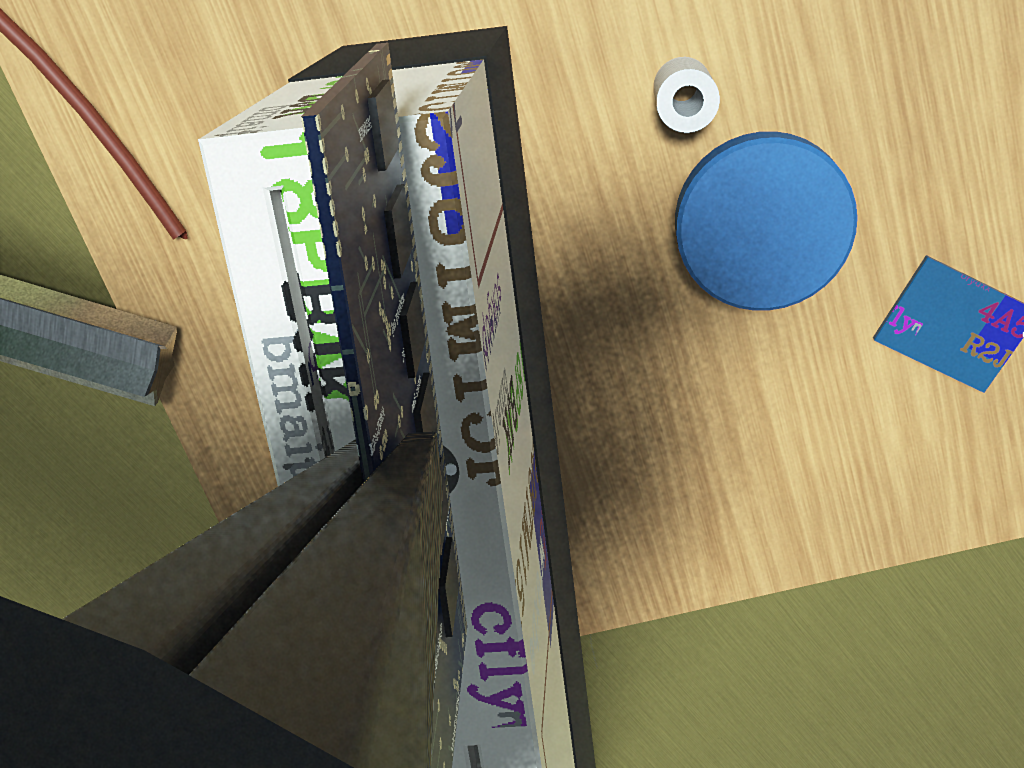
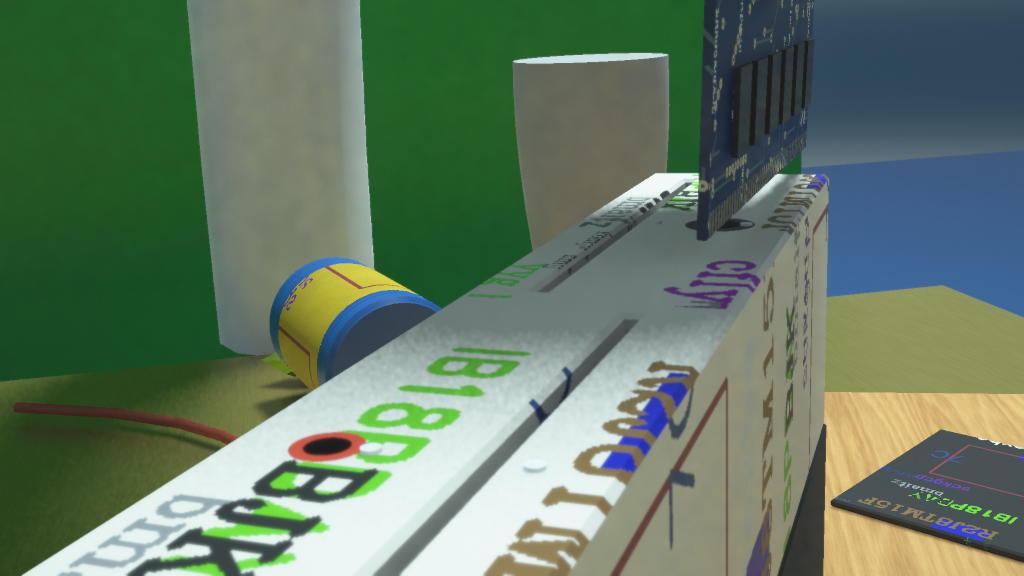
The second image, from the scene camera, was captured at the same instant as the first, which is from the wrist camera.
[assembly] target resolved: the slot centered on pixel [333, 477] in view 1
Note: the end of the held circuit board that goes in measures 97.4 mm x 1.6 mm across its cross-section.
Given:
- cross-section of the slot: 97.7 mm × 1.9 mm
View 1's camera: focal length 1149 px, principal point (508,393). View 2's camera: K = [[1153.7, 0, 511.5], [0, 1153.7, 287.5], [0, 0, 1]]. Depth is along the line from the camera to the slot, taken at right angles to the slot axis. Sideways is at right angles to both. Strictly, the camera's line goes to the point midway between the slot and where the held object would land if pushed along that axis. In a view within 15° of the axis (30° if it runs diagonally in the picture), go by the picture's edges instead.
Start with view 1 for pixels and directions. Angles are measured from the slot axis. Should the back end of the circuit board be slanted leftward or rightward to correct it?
It should be slanted leftward.

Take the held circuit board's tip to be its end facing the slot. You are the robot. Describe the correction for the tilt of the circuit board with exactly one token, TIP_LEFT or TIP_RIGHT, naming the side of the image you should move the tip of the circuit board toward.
TIP_RIGHT

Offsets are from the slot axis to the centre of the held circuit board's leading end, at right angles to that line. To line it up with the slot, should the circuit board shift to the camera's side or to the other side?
the other side

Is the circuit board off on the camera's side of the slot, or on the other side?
the camera's side

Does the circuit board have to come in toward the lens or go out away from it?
out

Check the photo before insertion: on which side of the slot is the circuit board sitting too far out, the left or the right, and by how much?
The right, 7.0 mm

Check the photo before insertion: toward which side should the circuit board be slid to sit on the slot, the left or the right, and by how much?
The left, 7.0 mm

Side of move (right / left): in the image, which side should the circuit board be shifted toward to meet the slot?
Left

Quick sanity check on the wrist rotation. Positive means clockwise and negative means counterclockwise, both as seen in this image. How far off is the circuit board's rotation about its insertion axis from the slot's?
2°

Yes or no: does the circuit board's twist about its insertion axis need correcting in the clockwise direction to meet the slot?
No

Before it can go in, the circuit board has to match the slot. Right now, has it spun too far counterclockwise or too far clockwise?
clockwise
